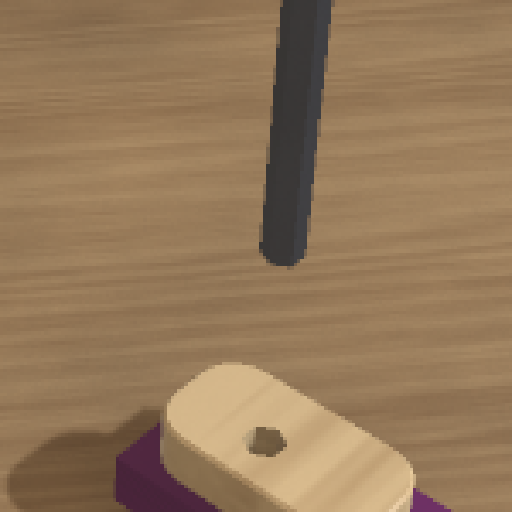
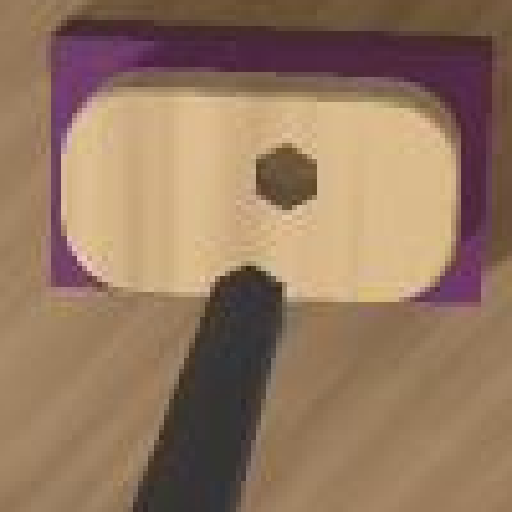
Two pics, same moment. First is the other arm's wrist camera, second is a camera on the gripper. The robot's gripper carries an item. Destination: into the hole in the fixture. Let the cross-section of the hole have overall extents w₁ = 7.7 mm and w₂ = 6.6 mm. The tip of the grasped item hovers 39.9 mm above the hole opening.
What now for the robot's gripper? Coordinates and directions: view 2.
It's lined up and straight, so push it straight in.
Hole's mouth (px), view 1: (264, 441)
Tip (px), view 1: (282, 255)
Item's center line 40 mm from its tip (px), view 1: (303, 35)
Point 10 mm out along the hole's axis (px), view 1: (268, 397)
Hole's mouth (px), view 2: (286, 177)
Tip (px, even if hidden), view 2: (249, 299)
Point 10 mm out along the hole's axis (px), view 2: (278, 203)
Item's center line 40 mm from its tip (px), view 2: (191, 492)
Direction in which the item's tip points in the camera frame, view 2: [0.03, -0.27, 0.96]
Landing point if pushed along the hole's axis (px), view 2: (286, 177)
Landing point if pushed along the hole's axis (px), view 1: (264, 441)
